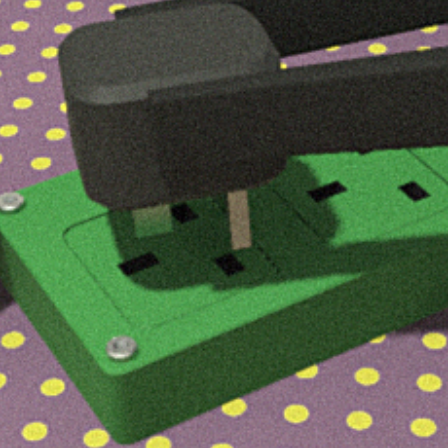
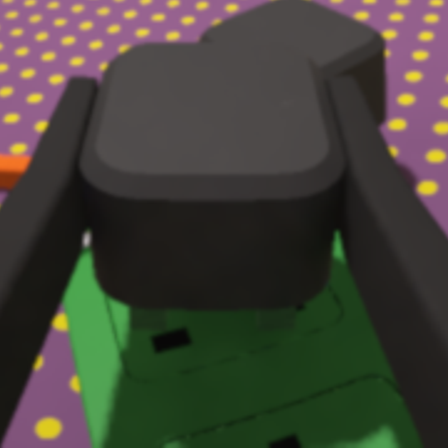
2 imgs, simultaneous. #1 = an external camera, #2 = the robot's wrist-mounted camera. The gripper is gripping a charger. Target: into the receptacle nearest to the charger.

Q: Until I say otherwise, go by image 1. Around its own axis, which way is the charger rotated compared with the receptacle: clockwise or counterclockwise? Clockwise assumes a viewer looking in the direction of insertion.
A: Clockwise

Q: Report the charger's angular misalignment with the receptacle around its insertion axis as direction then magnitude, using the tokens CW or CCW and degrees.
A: CW 16.4

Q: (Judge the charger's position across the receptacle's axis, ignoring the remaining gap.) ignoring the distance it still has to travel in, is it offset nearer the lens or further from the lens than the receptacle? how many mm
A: further from the lens, 1.1 mm

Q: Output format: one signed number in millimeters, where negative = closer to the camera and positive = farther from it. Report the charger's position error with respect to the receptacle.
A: 1.1

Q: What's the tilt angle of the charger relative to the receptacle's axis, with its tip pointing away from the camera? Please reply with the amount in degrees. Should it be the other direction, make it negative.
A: -7.2

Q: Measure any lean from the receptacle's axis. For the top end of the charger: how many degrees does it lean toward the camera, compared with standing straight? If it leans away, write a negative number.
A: -7.2°

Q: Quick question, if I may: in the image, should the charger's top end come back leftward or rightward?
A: It should come back 1.5° rightward.

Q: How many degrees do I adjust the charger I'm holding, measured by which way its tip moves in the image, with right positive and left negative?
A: -1.5°
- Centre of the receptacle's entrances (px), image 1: (168, 252)
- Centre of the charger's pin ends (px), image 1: (186, 225)
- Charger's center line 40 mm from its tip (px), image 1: (166, 58)
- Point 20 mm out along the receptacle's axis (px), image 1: (161, 180)
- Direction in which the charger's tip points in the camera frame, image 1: [0.08, 0.81, 0.59]
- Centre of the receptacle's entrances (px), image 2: (213, 291)
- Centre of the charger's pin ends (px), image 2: (212, 287)
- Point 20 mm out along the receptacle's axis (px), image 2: (199, 220)
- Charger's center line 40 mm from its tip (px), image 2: (212, 117)
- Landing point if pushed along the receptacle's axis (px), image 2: (216, 307)
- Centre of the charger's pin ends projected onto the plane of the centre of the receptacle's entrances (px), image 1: (188, 247)

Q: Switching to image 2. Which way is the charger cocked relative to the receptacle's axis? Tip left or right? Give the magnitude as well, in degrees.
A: Left, 7.3 degrees

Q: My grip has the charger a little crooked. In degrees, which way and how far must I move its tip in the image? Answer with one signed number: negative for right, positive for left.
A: -7.3°
